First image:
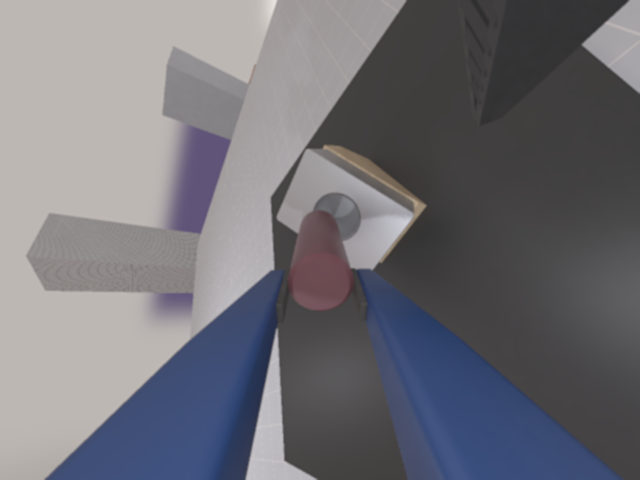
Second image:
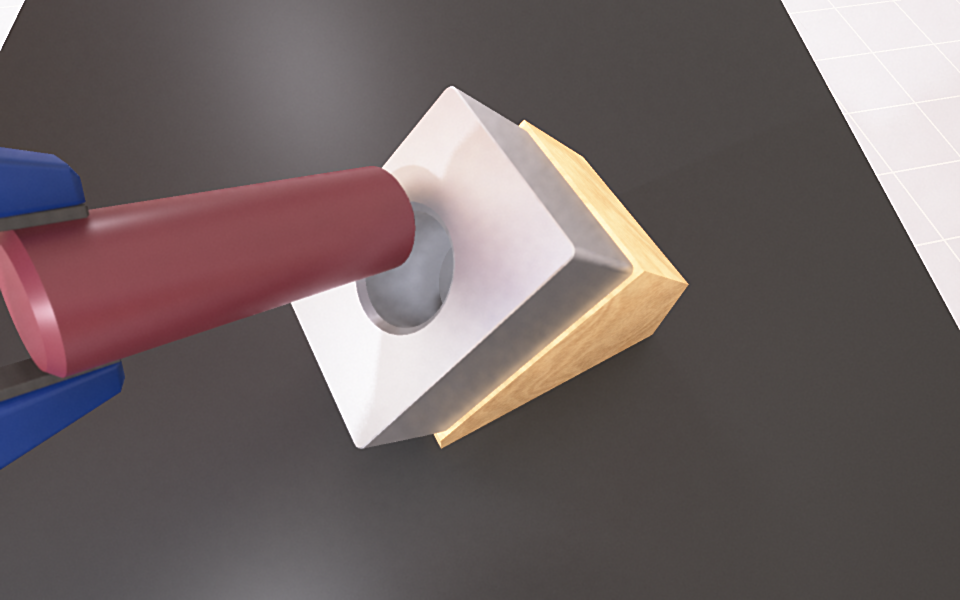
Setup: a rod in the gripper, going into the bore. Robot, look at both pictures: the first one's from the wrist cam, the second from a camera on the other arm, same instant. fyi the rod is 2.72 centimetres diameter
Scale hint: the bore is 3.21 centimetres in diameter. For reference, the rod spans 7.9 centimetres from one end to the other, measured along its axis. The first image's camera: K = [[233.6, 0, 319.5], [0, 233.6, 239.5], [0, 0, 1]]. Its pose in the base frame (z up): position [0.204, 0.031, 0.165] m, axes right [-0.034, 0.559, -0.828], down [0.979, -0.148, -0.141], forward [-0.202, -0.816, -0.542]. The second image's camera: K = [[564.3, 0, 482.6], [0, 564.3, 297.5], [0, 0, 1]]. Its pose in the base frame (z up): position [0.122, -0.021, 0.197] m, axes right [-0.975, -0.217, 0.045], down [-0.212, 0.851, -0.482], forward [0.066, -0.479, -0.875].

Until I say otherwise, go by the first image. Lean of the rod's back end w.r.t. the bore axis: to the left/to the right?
Right

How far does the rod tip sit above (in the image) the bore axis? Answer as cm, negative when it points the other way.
-0.75

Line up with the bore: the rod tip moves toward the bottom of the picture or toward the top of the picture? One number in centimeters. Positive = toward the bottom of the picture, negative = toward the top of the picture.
-0.75

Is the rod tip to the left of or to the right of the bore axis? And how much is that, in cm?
Left, 1.12 cm

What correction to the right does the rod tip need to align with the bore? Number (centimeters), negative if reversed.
1.12

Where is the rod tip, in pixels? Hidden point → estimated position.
(319, 227)

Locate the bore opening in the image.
(335, 217)

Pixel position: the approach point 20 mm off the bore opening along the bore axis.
(326, 225)

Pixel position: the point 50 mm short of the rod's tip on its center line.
(320, 256)

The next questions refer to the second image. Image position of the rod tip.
(385, 217)

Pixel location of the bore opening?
(401, 268)

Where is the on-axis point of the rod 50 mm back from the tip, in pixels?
(195, 263)

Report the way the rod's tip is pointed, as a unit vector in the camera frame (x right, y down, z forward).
[0.65, -0.29, 0.71]

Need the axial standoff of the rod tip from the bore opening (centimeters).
0.45 cm

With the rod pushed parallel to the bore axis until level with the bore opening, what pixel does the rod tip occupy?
(396, 220)

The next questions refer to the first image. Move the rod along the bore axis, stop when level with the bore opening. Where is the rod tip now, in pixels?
(321, 226)
